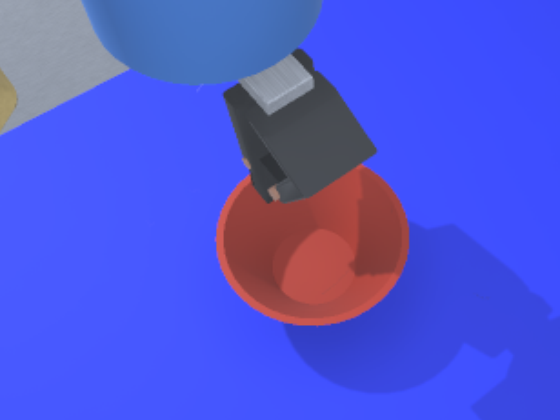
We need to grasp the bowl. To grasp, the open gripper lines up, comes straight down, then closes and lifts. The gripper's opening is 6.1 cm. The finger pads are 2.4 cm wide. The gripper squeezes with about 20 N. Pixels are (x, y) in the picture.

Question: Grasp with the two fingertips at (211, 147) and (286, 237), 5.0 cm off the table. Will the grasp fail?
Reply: Yes
